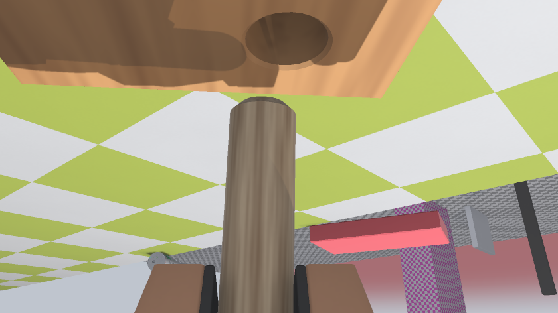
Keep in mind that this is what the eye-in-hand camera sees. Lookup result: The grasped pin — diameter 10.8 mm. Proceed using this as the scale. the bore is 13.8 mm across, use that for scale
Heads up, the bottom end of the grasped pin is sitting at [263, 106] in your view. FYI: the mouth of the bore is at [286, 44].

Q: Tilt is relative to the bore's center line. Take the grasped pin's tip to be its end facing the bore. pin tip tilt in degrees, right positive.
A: 2
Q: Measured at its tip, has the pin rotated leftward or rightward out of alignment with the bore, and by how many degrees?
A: Rightward, 2°
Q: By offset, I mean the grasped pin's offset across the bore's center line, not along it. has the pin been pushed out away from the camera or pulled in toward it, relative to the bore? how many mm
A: pushed out away from the camera, 4.2 mm
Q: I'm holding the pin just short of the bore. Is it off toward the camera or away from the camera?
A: It's off away from the camera.
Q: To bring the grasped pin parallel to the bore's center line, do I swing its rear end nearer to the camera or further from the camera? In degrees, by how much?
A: 6 deg nearer
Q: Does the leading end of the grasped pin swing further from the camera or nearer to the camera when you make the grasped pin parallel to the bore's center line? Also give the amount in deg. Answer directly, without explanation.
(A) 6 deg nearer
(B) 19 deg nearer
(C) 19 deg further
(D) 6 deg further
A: D
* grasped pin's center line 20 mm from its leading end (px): [258, 227]
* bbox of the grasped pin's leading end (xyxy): [240, 96, 285, 114]
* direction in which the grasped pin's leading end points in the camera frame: [0.03, -0.95, 0.31]
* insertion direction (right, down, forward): [-0.01, -0.91, 0.41]
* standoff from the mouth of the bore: 9.3 mm
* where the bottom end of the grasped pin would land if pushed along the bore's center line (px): [263, 59]
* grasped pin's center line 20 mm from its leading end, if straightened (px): [263, 224]
